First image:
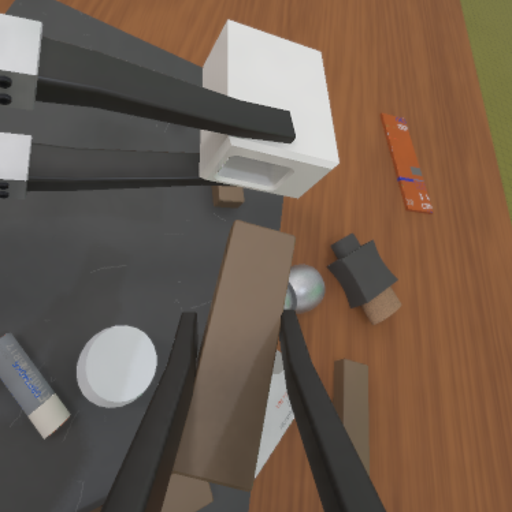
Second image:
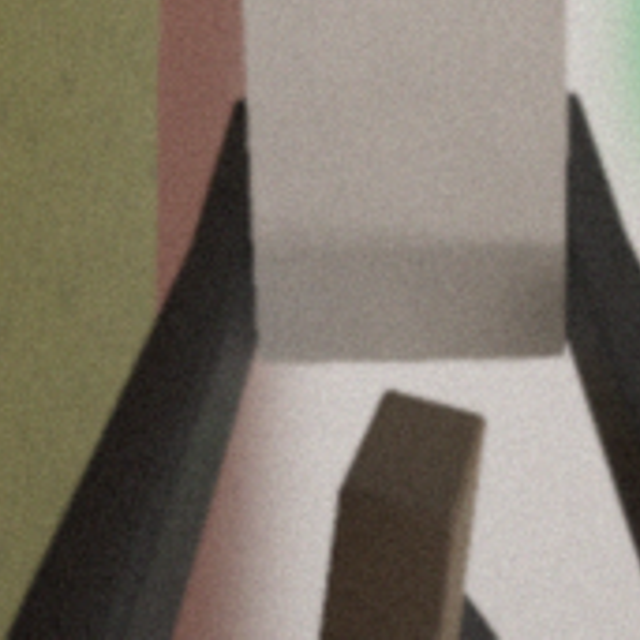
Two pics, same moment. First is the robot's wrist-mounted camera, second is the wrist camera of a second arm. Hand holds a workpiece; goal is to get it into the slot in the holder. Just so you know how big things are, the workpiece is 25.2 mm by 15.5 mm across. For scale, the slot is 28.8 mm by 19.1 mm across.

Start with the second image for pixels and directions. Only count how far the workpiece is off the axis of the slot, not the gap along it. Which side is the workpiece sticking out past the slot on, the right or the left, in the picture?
right

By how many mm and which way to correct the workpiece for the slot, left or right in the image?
3 mm left

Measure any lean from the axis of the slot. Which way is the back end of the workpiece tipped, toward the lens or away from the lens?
Toward the lens

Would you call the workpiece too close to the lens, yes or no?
No

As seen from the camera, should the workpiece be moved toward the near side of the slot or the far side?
near

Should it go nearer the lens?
Yes

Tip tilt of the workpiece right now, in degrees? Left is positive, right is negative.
-8.8°

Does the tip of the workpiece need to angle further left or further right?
Further left

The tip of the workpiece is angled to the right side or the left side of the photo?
It is angled to the right side.
